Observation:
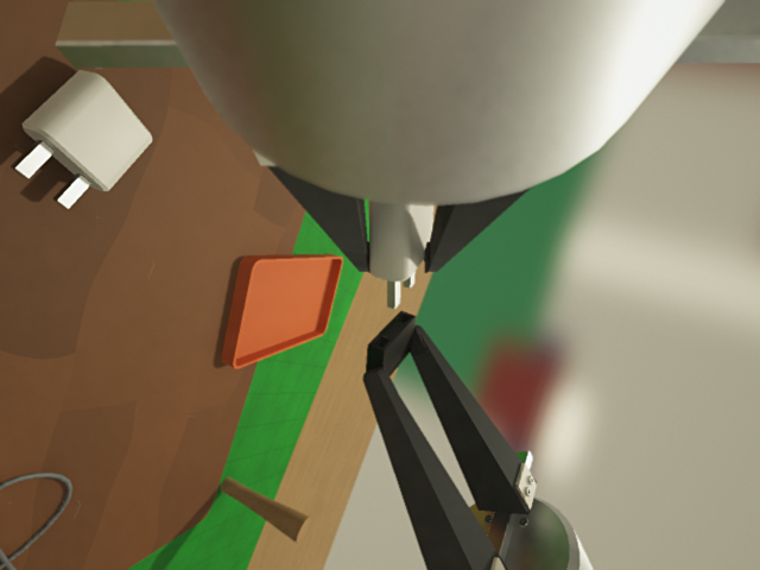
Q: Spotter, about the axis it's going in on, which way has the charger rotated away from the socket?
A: Counterclockwise
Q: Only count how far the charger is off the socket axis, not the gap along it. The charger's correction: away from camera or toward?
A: Toward the camera.
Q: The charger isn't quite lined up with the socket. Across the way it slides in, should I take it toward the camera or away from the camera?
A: toward
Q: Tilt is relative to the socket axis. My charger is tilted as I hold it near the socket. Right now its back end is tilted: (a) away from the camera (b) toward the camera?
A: a
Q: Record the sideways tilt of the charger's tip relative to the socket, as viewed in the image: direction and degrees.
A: Right, 5°
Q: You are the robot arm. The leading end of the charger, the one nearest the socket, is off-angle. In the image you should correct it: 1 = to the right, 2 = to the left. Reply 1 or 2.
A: 2
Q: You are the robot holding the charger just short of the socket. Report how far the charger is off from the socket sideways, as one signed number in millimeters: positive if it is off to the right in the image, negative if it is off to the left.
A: +2 mm
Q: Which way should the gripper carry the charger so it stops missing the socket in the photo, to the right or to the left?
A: It should carry it to the left.
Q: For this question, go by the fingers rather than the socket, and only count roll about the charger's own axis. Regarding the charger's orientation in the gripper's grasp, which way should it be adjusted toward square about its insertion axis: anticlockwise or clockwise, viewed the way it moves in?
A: Anticlockwise
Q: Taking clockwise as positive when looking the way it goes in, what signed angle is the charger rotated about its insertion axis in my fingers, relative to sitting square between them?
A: 22°
